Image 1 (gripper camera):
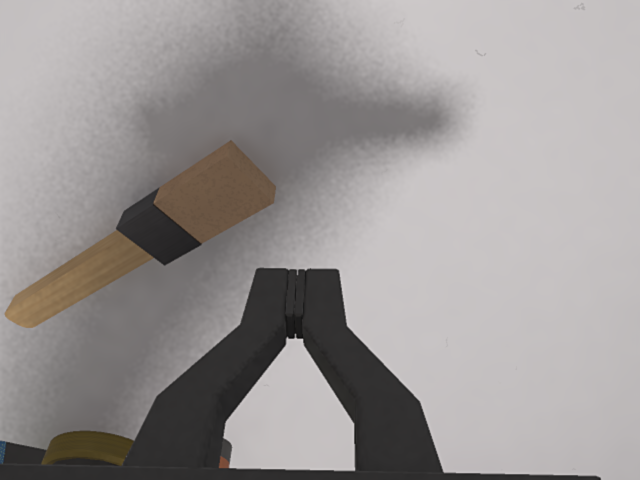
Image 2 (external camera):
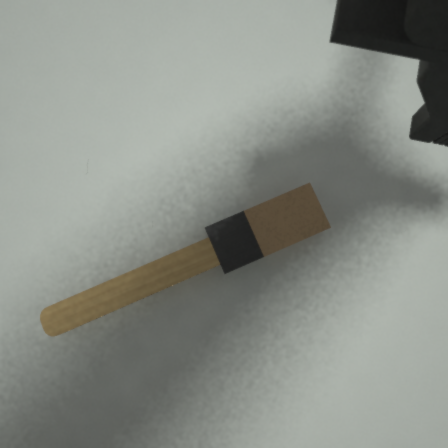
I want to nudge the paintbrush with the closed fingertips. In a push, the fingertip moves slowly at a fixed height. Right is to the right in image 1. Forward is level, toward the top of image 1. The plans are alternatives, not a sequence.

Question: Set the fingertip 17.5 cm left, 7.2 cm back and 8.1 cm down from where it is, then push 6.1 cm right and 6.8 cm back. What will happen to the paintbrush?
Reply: It slides, and turns counterclockwise by about 35° (seen from above).

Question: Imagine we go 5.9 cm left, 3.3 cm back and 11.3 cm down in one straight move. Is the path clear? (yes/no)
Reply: no

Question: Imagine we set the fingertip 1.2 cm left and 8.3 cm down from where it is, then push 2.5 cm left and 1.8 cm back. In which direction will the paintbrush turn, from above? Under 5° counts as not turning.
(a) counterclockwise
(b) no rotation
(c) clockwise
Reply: b
